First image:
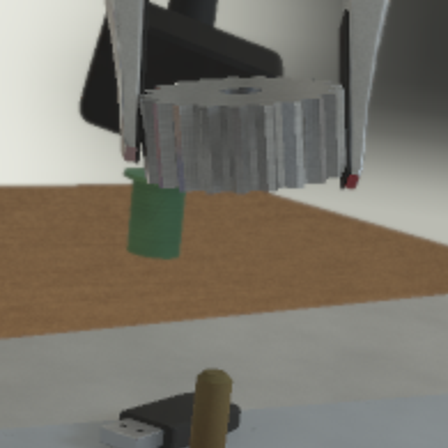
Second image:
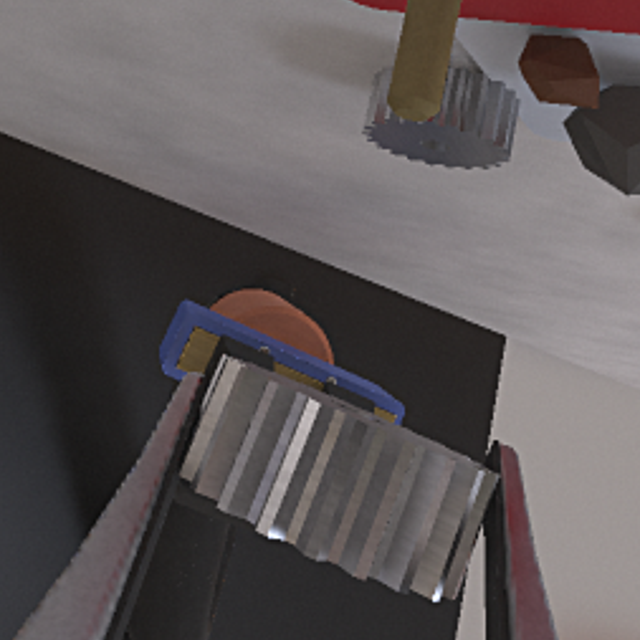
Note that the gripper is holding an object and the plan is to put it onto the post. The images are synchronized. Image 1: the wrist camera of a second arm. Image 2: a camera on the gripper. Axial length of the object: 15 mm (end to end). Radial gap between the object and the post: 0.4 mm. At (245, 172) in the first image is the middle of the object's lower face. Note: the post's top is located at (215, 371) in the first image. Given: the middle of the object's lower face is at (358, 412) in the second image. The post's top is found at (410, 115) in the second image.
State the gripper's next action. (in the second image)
Swing the object's tail end 10° right, pivoting on its leading end. Move the object 1.1 mm left and 3.5 mm towards the camera. Then guide it straight on.
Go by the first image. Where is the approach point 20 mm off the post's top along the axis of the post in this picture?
(225, 276)
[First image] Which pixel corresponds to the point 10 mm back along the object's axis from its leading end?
(242, 120)
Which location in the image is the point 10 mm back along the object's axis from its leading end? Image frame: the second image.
(330, 485)
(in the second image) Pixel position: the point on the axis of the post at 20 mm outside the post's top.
(382, 251)
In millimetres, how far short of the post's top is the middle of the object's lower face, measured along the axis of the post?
41.4 mm
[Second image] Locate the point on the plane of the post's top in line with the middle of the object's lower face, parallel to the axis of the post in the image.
(417, 124)
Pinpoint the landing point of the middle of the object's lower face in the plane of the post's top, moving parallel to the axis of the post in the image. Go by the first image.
(222, 377)
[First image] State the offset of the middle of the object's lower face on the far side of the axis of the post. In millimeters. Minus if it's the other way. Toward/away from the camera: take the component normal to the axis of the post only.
-3.3
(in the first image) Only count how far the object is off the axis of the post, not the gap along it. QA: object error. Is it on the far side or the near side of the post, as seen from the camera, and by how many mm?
Near side, 3.3 mm
